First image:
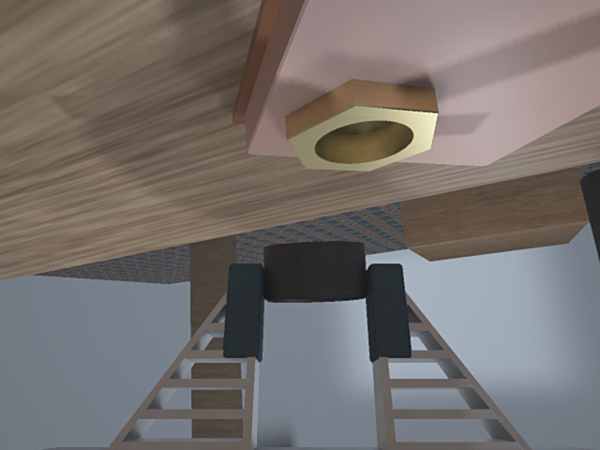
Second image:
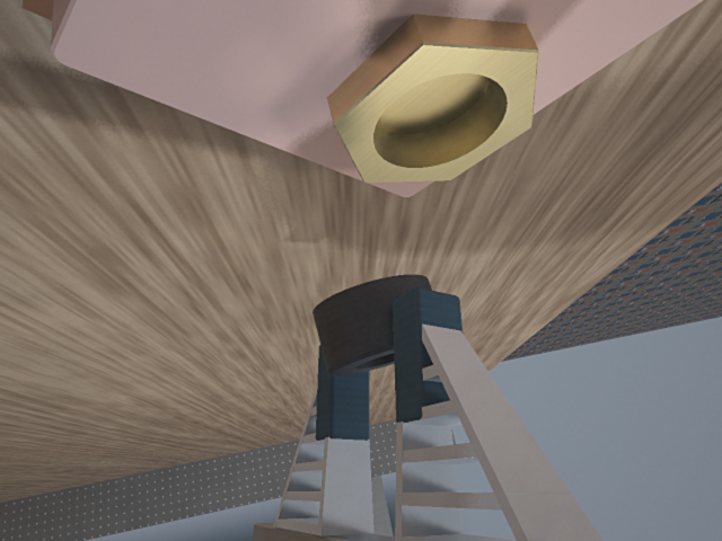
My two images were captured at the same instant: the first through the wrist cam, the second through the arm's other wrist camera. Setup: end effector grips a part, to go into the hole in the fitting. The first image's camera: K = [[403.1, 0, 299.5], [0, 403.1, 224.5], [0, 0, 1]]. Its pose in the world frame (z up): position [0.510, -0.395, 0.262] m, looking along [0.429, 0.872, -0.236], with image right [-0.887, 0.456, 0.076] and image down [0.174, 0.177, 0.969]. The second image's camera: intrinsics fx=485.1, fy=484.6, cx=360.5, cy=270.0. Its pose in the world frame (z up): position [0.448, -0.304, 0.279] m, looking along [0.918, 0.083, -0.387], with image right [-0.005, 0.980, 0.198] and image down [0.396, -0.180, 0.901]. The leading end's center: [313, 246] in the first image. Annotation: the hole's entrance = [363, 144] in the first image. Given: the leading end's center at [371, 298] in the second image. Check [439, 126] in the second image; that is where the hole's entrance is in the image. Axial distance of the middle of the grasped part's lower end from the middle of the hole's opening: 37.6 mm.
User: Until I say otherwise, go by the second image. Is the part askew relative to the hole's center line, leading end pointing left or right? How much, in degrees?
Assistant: Left, 3°
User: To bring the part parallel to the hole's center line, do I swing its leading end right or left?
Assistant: Right
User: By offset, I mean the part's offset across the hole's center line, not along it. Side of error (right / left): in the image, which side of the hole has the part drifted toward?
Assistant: Left
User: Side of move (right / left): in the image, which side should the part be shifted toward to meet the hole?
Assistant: Right
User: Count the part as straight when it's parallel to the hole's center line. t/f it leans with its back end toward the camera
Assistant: false
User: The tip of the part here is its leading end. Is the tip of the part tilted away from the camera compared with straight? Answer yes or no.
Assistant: no
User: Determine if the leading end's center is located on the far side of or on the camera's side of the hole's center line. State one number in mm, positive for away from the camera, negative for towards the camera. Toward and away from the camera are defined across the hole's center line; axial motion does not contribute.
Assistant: +4.7
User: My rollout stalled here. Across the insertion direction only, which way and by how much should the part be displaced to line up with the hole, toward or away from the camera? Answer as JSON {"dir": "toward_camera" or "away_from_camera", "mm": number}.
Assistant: {"dir": "toward_camera", "mm": 4.7}
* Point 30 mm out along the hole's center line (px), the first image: [373, 228]
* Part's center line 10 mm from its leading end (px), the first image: [315, 282]
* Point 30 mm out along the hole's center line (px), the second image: [474, 230]
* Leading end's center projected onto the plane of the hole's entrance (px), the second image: [341, 167]
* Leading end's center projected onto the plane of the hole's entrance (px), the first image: [303, 124]
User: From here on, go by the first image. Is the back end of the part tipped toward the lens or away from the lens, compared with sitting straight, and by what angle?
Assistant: Away from the lens, 6°
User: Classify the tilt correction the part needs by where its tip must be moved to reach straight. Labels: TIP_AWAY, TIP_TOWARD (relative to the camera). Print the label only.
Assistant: TIP_AWAY
